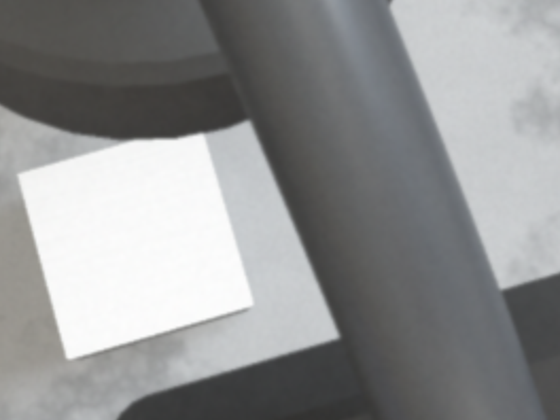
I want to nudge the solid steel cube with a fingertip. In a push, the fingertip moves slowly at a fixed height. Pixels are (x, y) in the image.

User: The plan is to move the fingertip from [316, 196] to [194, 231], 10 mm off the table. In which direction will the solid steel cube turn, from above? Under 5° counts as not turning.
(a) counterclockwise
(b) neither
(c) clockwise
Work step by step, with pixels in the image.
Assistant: In the image, it goes mostly left.
The center of mass is at [137, 246].
The push's line passes through the center of mass.
Pushing left, through the center of mass, slides it with almost no turn.
Answer: b
